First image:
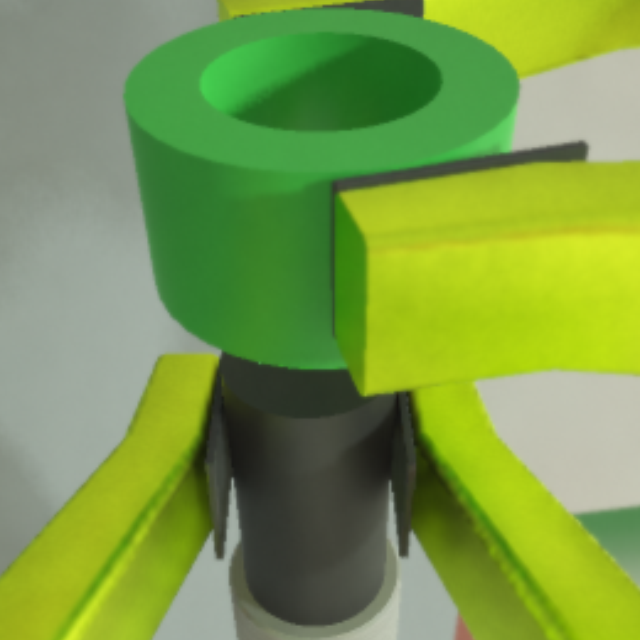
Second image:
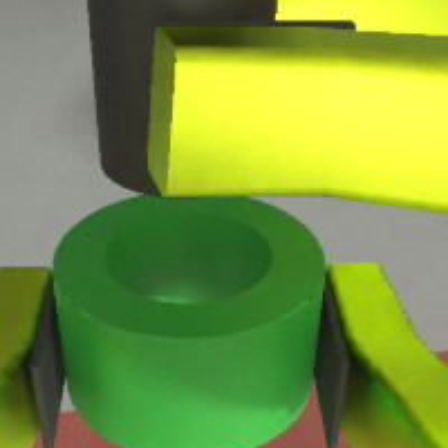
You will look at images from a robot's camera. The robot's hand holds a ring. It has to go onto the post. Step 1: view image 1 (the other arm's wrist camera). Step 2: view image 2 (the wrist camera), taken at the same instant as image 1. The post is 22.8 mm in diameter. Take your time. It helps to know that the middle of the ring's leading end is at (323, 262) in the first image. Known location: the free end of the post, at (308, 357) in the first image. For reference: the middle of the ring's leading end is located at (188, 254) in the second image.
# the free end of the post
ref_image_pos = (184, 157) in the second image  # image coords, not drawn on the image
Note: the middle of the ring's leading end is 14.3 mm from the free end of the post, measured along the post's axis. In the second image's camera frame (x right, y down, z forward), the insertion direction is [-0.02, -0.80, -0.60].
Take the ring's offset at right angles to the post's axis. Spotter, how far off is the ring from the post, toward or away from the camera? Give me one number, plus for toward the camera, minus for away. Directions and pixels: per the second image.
+2.0 mm

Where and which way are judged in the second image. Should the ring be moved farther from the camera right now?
Yes

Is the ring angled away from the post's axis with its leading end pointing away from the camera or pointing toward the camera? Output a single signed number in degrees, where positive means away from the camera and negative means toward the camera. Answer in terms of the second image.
0

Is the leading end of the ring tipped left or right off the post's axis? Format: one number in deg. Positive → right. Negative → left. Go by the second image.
0

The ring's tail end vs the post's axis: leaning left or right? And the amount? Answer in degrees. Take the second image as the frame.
0°

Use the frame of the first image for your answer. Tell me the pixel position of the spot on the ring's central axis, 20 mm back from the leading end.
(321, 95)

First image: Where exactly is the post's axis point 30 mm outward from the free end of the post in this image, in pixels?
(301, 135)

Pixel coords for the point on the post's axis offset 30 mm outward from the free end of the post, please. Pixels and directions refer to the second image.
(185, 331)

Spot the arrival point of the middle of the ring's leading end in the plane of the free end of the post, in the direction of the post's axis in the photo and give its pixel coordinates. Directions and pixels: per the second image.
(187, 164)

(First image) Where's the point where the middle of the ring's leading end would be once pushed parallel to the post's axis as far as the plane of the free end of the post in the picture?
(324, 356)
